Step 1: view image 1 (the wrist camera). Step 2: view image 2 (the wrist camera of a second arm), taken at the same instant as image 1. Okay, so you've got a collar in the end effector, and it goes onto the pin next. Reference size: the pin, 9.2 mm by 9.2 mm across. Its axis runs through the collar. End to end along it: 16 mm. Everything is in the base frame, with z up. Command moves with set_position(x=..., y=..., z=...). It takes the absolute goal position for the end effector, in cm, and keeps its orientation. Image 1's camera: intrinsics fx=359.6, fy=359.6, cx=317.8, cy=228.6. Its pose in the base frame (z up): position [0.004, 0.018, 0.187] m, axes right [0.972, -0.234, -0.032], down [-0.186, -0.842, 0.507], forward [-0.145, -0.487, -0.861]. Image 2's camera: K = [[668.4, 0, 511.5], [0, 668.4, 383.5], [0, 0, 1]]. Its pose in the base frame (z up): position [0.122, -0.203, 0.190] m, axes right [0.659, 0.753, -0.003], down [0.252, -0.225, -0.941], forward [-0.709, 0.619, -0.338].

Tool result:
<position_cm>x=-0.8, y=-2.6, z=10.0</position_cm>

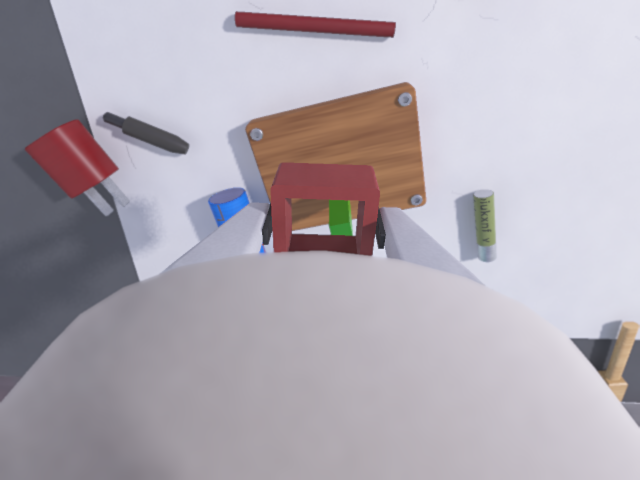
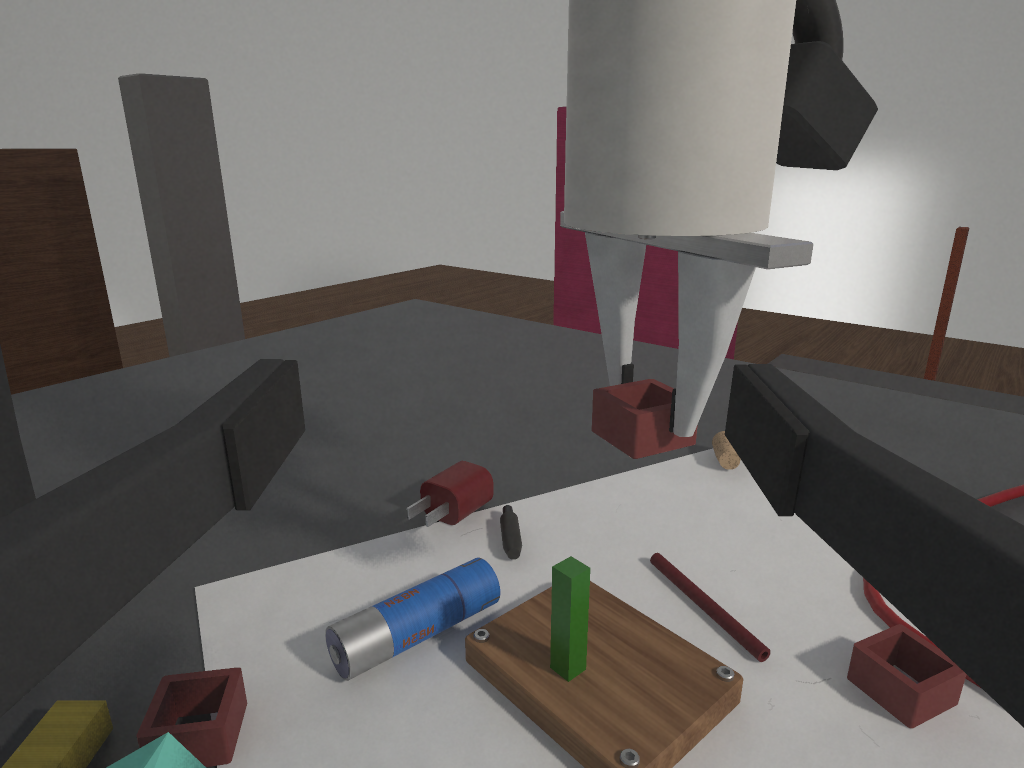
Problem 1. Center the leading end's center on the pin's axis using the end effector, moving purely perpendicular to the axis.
set_position(x=-0.9, y=-5.9, z=10.0)
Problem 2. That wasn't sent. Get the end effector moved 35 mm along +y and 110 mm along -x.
set_position(x=-11.8, y=0.9, z=10.0)
